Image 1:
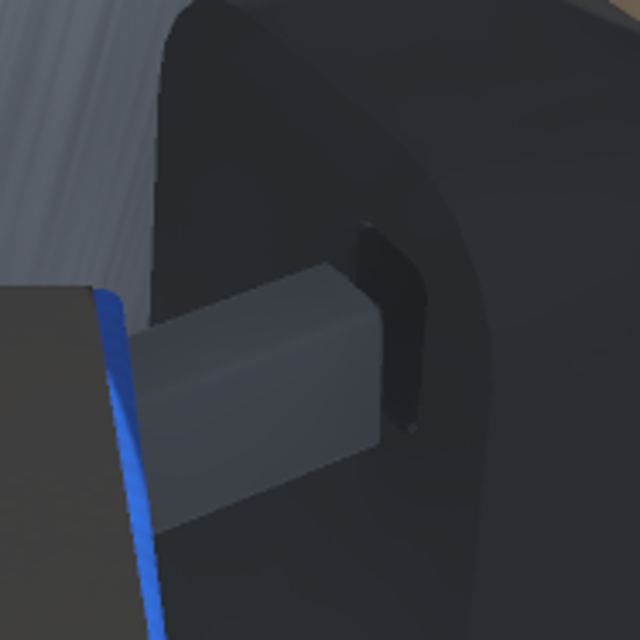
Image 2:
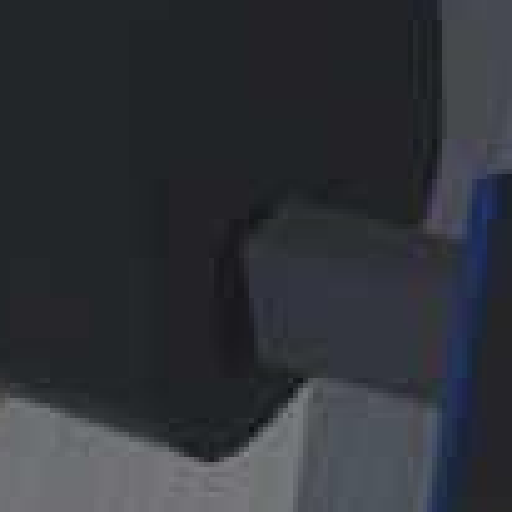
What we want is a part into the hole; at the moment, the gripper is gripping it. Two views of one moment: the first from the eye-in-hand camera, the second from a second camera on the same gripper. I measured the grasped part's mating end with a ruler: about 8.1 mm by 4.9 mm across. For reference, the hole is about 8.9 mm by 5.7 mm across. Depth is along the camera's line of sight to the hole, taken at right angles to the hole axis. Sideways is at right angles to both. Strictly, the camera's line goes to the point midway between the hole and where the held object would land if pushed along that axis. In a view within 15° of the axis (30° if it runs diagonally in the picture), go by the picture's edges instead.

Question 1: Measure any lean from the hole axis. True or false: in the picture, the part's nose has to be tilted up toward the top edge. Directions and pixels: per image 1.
False
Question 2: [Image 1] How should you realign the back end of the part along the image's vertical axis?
Tilt it up
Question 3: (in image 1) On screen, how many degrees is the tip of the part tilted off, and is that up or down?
4°, up
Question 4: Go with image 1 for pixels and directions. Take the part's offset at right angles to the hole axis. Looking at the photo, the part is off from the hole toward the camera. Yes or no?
No
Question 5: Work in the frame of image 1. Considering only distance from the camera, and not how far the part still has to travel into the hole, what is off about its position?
It is too far from the camera
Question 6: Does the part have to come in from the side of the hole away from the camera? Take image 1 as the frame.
Yes
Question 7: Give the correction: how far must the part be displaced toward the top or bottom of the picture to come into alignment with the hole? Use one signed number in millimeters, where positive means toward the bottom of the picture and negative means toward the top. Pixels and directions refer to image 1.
-0.7 mm
